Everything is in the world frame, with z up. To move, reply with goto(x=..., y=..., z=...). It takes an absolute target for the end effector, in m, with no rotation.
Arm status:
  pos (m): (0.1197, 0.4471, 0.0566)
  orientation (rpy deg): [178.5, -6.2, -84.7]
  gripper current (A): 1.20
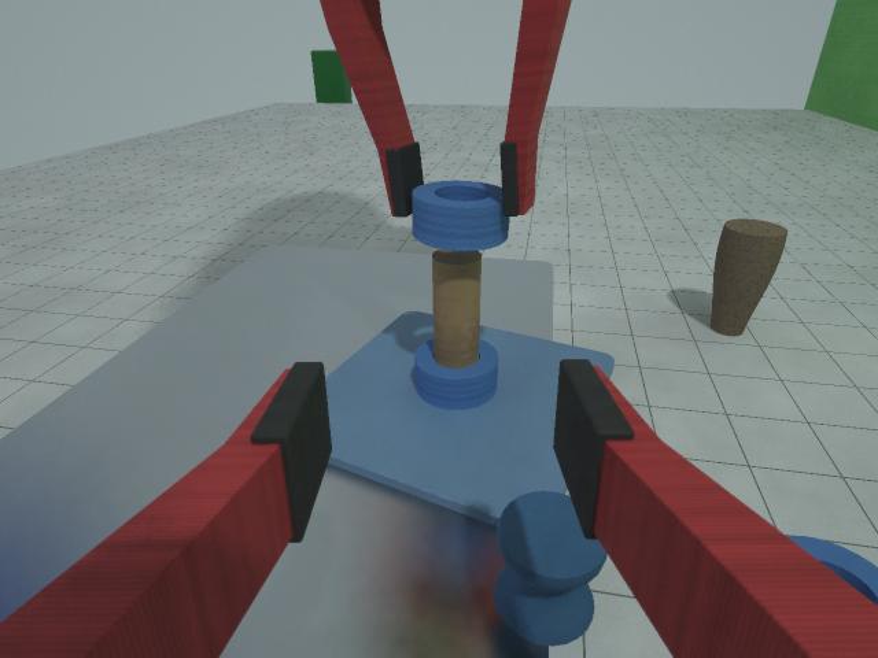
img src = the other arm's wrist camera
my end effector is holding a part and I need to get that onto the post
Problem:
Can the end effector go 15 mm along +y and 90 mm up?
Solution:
goto(x=0.1197, y=0.4621, z=0.1466)
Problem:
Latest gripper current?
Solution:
1.20 A
